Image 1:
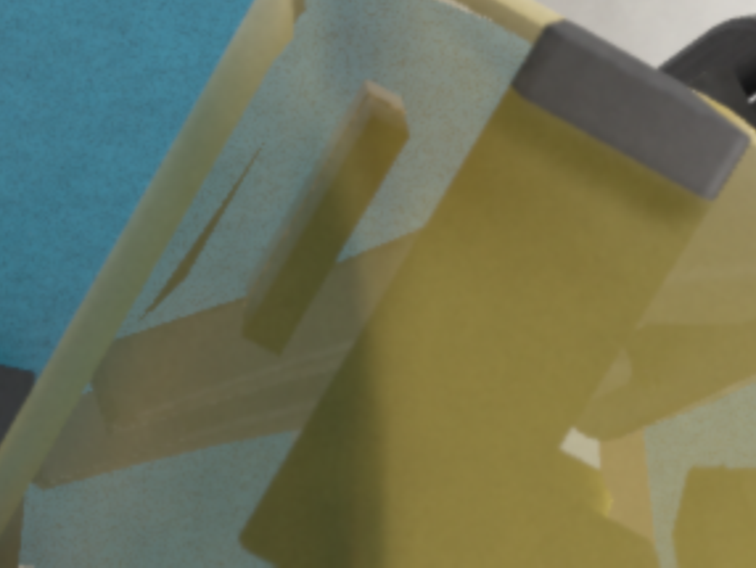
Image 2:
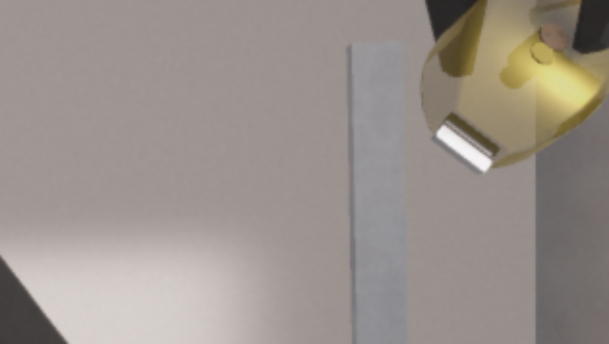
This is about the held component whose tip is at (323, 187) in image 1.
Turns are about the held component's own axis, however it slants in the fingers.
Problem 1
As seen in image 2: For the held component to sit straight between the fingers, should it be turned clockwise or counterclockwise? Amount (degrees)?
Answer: Clockwise, 29°
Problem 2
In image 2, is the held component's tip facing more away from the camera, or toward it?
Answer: Toward
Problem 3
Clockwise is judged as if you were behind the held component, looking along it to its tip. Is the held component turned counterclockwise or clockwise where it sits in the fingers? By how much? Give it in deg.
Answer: Clockwise, 29°
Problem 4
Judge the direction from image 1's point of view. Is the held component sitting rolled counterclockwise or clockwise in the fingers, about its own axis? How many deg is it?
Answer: Clockwise, 29°
